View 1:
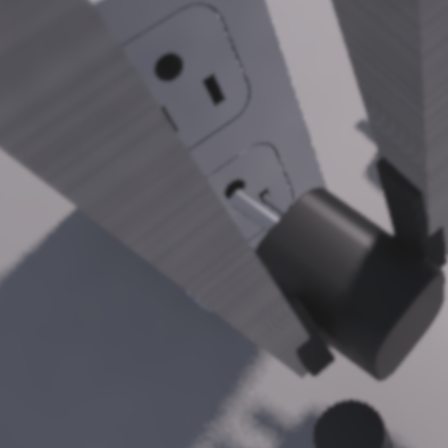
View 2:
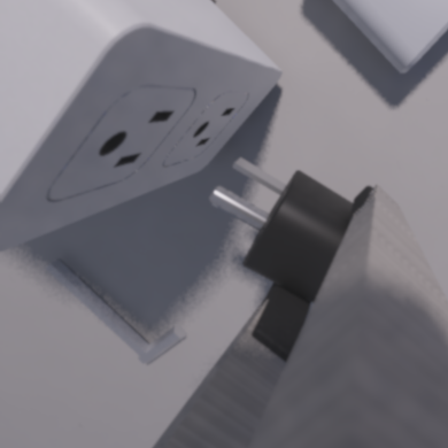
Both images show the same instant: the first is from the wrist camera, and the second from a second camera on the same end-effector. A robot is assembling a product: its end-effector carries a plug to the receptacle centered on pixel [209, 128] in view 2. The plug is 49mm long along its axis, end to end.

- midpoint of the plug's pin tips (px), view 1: (243, 209)
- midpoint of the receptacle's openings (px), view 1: (242, 202)
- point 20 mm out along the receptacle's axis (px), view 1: (289, 250)
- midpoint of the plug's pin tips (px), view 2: (219, 185)
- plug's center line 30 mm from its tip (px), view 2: (316, 240)
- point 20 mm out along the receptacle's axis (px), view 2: (260, 174)
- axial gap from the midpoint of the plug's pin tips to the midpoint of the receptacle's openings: 15.4 mm
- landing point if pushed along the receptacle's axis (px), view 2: (172, 144)
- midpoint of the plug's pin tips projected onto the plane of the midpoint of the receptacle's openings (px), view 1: (204, 169)
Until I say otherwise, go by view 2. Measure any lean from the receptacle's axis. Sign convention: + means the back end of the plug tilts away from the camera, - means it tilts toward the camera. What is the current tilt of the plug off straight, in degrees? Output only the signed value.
+2
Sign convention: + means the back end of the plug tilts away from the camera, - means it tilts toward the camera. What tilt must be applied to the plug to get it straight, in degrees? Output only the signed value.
-2
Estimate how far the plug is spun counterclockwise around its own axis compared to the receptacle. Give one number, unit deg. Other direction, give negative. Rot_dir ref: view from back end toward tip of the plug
3
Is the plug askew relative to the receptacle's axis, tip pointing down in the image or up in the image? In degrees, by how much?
down, 12°
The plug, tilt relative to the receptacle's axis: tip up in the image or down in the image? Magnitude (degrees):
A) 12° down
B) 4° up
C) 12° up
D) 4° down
A
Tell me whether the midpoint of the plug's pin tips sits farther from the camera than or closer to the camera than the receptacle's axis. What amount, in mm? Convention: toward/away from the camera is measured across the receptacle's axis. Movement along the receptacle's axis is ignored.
closer, 15.4 mm
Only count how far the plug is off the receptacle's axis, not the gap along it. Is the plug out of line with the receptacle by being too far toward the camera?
Yes
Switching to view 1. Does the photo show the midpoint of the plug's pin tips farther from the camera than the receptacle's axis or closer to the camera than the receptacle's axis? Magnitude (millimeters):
closer, 18.4 mm
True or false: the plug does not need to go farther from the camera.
False
